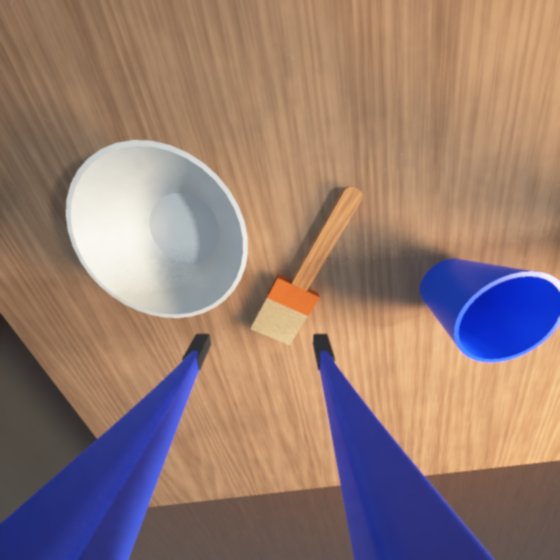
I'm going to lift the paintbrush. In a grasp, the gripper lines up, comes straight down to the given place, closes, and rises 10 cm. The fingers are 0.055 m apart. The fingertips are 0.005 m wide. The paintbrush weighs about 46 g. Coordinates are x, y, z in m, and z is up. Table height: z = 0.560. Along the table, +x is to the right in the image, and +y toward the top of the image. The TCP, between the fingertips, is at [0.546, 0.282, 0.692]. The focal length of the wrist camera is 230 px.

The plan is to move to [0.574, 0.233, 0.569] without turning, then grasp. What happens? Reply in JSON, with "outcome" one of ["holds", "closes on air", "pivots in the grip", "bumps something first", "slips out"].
{"outcome": "bumps something first"}

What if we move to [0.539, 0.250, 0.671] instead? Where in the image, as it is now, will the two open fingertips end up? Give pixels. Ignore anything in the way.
[215, 359] and [296, 359]

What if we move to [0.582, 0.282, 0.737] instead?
[277, 415] and [430, 415]

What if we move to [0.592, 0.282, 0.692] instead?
[296, 339] and [398, 339]

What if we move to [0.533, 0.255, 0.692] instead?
[193, 376] and [287, 376]

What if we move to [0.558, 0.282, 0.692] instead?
[233, 339] and [335, 339]

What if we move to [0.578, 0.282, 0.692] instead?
[269, 339] and [371, 339]

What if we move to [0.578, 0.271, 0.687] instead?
[270, 348] and [365, 348]

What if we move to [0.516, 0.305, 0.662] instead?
[172, 278] and [261, 278]
